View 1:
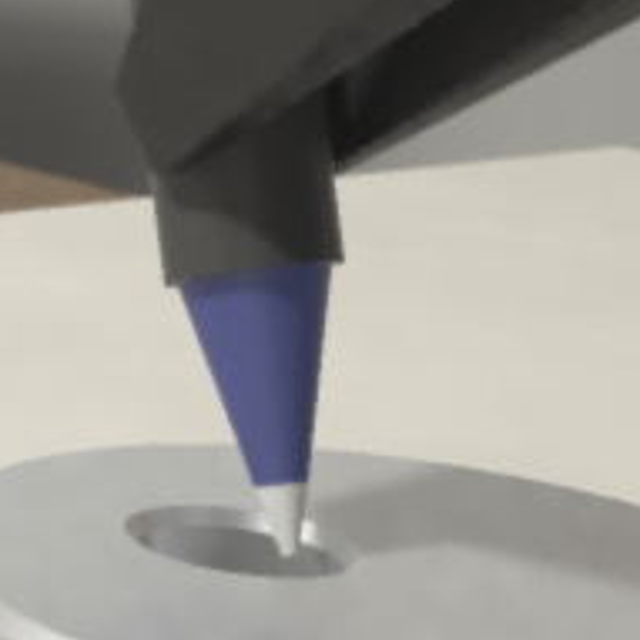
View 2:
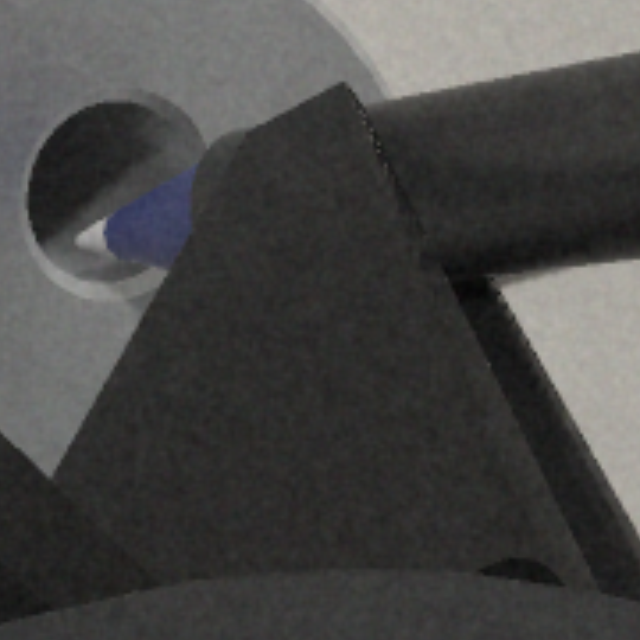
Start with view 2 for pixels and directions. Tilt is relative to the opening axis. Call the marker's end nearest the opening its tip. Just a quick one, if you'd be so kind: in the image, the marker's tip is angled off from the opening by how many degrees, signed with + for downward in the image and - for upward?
+20°
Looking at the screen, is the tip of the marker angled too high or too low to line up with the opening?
Too low
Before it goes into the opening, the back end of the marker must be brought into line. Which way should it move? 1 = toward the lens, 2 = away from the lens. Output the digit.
1
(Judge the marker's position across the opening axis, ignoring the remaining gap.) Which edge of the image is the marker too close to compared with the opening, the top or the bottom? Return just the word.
bottom
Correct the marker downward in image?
No
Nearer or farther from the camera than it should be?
nearer
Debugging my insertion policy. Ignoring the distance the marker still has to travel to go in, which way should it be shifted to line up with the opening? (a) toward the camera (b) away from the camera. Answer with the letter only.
b
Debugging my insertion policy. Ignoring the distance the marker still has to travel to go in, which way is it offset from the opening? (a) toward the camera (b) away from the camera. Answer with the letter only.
a
